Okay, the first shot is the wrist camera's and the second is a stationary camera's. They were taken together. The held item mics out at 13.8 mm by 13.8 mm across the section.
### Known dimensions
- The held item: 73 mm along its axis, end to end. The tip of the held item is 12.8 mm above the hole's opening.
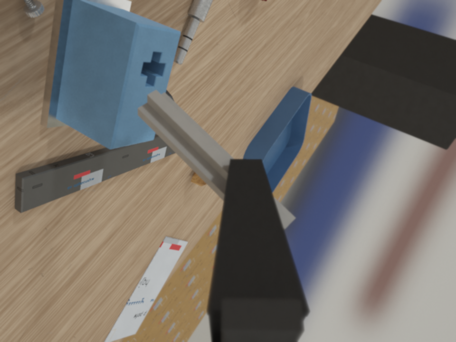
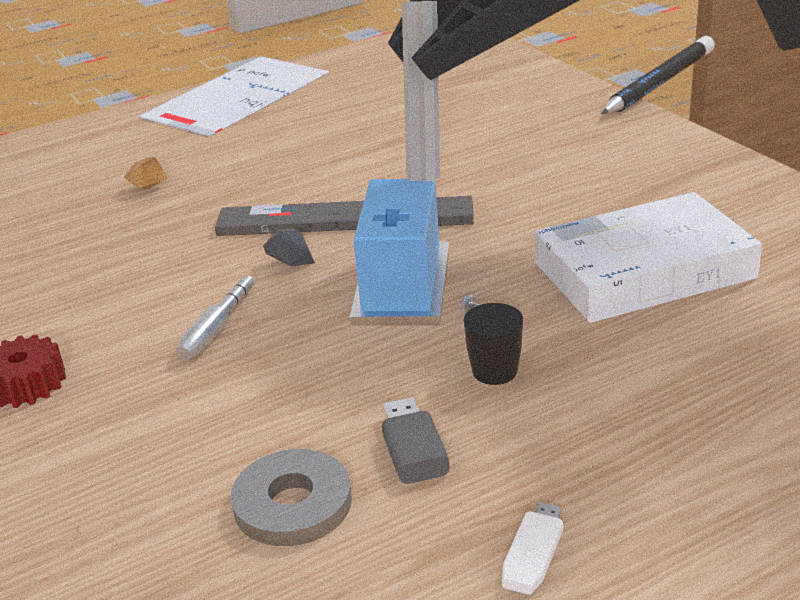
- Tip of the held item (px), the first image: [151, 103]
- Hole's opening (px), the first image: [153, 69]
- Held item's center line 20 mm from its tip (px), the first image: [184, 136]
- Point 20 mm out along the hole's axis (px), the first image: [190, 86]
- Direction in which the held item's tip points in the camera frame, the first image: [-0.70, -0.68, 0.21]
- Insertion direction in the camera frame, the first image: [-0.83, -0.44, 0.34]
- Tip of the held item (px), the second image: [423, 178]
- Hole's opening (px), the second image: [391, 217]
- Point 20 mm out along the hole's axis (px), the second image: [387, 174]
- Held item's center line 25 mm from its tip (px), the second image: [422, 119]
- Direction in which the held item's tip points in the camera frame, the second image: [0.03, 0.96, 0.27]
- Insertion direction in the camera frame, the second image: [0.07, 0.84, 0.54]
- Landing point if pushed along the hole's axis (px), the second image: [425, 205]
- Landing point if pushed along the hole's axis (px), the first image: [127, 91]
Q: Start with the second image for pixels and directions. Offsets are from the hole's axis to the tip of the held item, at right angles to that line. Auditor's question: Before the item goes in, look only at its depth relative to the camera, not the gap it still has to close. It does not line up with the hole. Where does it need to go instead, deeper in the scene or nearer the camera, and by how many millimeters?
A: Nearer the camera, 7.9 mm
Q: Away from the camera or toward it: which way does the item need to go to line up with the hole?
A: toward
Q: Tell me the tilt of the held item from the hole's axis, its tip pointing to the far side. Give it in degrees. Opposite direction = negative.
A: -17
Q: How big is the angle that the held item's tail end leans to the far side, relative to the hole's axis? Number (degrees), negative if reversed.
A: 17
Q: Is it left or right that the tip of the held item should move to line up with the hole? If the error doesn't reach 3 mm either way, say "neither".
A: Left
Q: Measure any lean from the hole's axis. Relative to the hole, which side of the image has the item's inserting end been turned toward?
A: Left
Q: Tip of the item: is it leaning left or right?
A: Left.
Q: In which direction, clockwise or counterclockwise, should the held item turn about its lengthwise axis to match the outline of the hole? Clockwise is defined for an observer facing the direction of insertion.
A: Clockwise
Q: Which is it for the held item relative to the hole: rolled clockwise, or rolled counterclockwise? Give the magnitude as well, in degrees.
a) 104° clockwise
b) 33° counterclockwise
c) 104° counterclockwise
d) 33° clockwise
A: b
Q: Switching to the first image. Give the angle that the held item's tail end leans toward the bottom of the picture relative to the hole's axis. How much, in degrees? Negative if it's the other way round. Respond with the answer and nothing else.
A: 17
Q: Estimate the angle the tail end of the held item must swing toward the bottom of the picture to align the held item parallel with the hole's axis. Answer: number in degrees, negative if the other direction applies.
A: -17
